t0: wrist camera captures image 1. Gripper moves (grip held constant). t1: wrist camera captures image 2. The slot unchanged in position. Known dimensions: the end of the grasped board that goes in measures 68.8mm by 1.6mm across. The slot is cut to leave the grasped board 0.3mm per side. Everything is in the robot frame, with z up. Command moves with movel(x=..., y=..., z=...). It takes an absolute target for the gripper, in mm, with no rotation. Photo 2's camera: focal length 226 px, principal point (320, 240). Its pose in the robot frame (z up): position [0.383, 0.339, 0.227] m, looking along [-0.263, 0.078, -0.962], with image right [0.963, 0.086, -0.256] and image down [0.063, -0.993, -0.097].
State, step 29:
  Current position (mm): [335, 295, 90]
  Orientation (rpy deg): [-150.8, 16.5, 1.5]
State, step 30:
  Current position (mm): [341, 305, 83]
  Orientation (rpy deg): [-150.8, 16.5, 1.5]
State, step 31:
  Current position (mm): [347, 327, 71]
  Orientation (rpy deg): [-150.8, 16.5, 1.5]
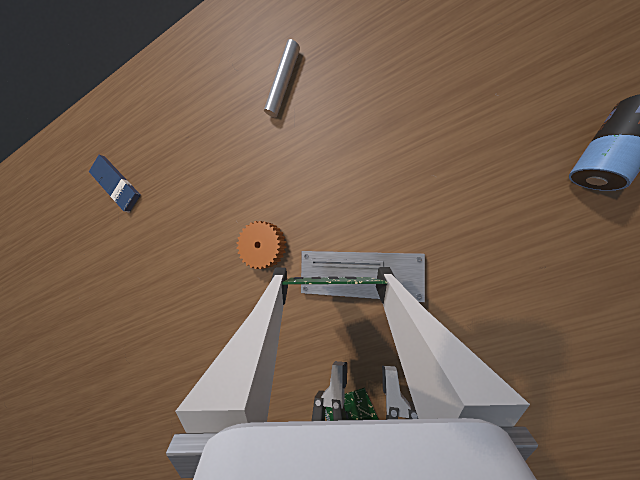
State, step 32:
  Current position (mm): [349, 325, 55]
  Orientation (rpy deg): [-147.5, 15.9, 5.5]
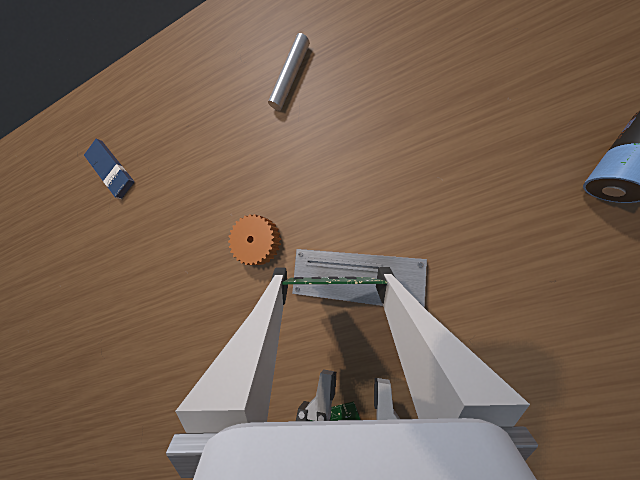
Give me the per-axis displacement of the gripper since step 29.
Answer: [14, 30, -35]

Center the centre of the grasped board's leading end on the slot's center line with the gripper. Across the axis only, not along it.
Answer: movel(x=355, y=337, z=55)

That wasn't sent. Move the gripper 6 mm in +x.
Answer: movel(x=355, y=325, z=55)
